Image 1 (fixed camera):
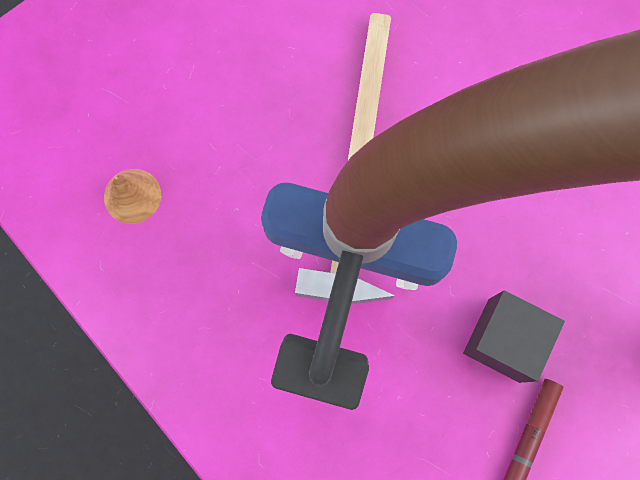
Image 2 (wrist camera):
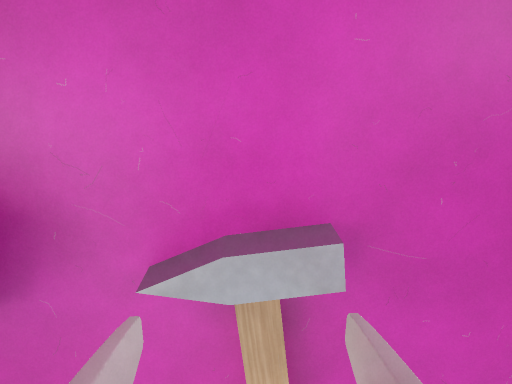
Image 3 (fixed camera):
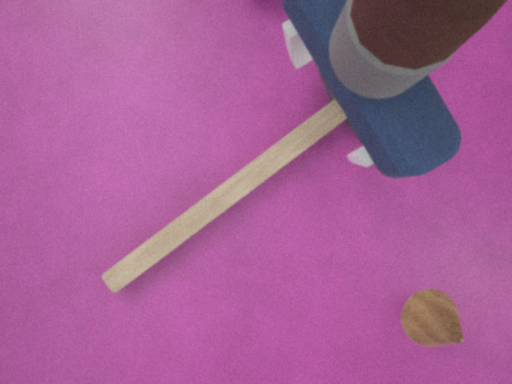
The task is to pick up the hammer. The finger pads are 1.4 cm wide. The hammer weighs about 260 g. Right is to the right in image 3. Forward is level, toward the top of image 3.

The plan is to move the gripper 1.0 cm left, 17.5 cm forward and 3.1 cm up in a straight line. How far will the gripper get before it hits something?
About 7.5 cm
